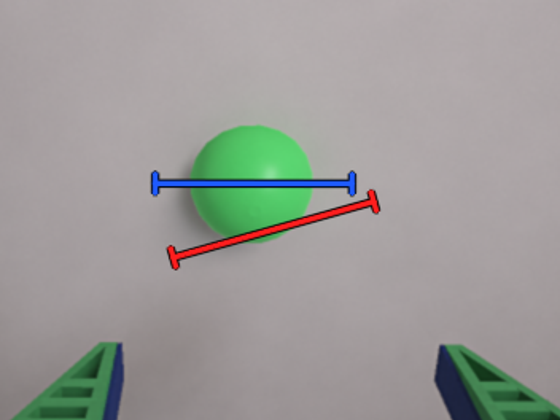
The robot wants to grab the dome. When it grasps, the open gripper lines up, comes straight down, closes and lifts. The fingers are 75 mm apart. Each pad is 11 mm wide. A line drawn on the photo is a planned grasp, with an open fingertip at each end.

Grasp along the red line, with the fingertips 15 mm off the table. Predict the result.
It slips out of the fingers as they lift.
